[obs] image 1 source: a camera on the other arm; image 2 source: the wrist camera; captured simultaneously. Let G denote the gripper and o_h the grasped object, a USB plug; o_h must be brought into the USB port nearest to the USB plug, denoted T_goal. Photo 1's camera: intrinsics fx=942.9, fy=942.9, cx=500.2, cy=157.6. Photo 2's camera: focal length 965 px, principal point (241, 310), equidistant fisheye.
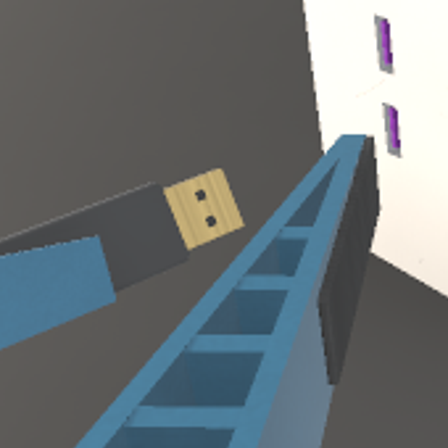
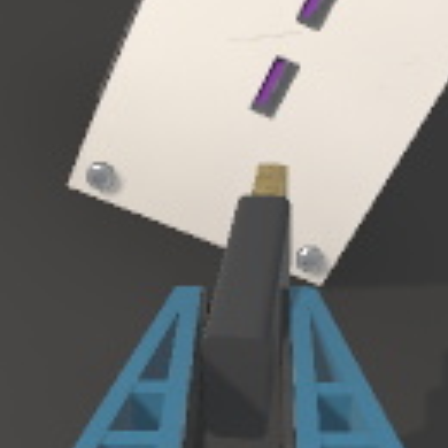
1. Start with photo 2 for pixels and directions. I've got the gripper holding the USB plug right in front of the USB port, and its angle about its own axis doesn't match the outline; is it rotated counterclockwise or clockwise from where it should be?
It's rotated 25° counterclockwise from where it should be.
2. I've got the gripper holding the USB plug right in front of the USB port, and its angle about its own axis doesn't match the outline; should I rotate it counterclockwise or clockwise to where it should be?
Rotate it 25° clockwise.
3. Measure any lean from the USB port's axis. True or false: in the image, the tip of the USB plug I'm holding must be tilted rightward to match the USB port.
False
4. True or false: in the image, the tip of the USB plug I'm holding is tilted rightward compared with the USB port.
True
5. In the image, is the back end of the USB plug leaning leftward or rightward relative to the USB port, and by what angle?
Leftward, 5°
